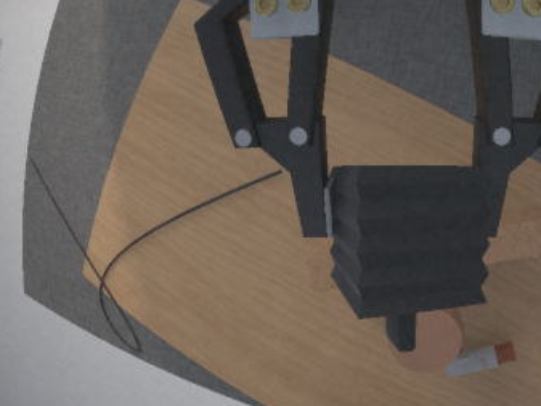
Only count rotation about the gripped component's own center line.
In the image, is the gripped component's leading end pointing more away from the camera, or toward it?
Away
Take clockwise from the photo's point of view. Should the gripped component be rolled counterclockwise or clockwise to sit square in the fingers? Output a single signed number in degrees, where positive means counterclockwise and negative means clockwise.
-18
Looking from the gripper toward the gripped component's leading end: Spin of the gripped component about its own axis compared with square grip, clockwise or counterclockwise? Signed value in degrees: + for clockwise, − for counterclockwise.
-18
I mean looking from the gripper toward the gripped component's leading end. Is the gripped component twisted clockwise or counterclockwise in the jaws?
Counterclockwise
